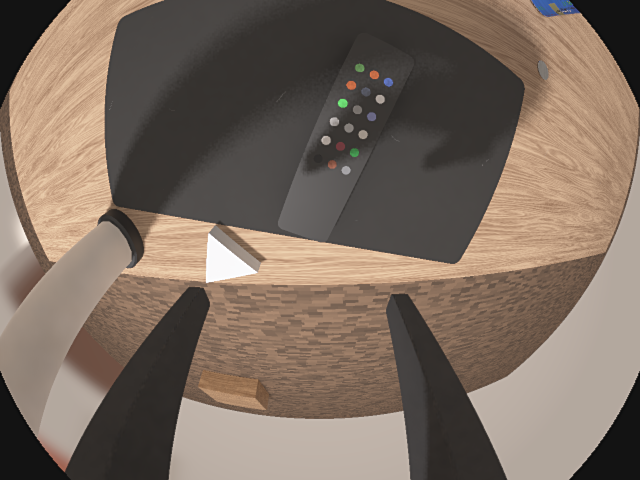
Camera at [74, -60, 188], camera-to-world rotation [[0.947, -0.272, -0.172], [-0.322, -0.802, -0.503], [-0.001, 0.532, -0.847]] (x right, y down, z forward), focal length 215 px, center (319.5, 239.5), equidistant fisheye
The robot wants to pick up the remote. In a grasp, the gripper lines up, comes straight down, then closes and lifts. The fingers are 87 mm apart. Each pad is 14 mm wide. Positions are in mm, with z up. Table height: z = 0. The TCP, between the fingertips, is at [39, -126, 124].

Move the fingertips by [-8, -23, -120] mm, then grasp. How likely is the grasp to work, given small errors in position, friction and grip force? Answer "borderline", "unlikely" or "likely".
borderline

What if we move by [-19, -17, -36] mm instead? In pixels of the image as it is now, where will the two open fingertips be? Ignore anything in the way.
[220, 278] and [349, 283]

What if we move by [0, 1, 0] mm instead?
[205, 293] and [388, 300]

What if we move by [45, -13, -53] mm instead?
[307, 236] and [432, 239]

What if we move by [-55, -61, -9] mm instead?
[210, 348] and [319, 359]
